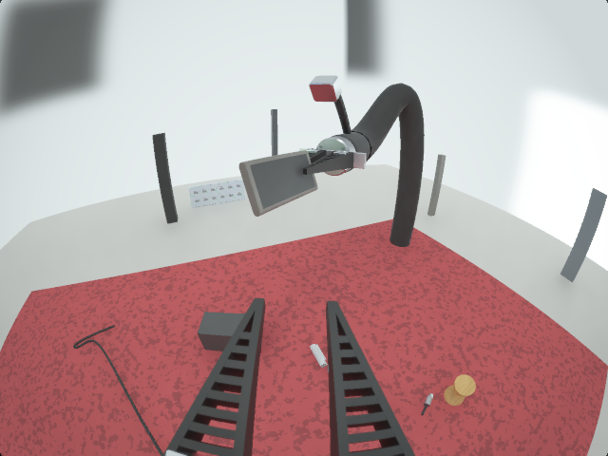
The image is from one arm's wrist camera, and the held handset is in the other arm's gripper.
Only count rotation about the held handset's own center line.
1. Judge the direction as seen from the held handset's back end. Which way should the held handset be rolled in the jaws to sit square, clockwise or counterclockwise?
Counterclockwise

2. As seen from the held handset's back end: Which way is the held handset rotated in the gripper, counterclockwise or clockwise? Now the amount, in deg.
19° clockwise

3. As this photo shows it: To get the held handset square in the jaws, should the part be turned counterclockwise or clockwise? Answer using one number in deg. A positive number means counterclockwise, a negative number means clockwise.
-19
